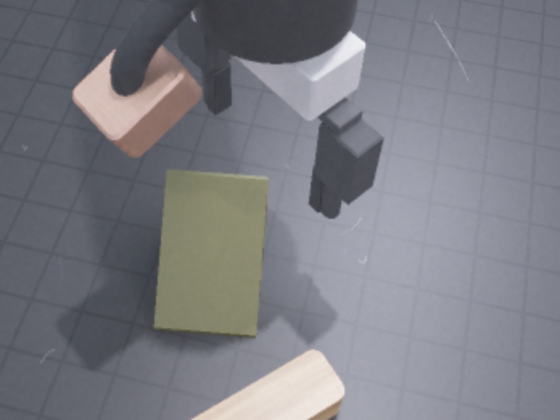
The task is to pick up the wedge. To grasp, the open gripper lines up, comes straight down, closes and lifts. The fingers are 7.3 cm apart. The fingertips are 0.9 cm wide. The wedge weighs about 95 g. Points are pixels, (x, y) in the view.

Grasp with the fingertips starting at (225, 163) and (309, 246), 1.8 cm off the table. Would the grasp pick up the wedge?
No
